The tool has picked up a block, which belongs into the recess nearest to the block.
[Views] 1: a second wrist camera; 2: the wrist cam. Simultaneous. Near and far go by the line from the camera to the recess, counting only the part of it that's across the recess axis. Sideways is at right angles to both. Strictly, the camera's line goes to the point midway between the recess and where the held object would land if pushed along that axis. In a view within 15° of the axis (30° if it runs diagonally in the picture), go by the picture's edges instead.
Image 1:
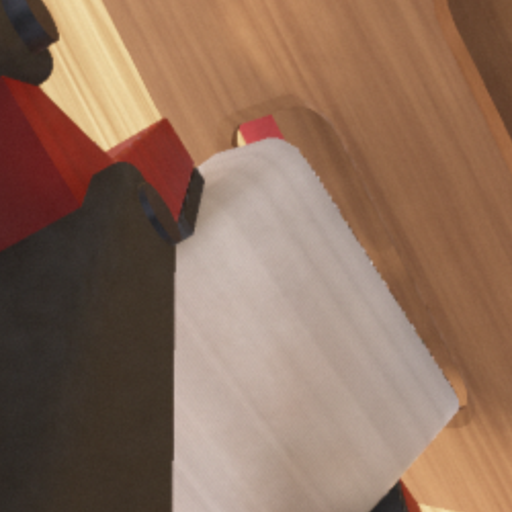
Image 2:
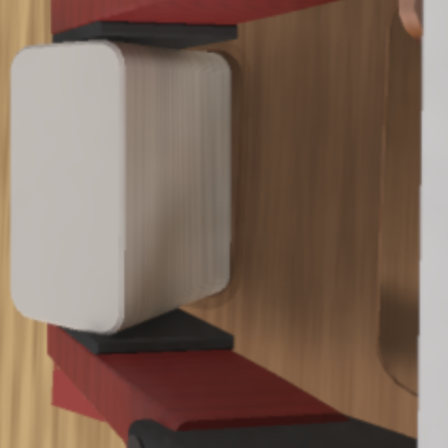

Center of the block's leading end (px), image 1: (335, 285)
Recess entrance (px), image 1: (340, 275)
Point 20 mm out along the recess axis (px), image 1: (225, 361)
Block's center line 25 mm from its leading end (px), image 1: (195, 414)
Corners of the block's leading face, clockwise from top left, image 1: (208, 158), (291, 134), (467, 409), (369, 399)
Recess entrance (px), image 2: (174, 170)
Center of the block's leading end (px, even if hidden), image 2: (176, 171)
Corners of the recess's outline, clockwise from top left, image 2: (126, 53), (241, 47), (229, 303), (113, 282)
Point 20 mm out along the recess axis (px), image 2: (120, 165)
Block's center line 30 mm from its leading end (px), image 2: (89, 181)
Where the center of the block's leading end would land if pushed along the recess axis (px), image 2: (182, 171)
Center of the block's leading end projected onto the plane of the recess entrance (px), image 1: (348, 275)
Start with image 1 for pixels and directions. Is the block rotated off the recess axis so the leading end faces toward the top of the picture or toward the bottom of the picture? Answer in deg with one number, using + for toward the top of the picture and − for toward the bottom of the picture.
5
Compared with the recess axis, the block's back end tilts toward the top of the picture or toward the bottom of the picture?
Down
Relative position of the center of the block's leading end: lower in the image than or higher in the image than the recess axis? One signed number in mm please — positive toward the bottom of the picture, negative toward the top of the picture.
0.6
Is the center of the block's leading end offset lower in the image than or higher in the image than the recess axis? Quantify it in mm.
Lower, 0.6 mm
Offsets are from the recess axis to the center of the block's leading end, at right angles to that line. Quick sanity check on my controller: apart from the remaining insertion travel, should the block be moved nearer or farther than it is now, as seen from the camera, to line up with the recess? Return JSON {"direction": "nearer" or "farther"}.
{"direction": "farther"}
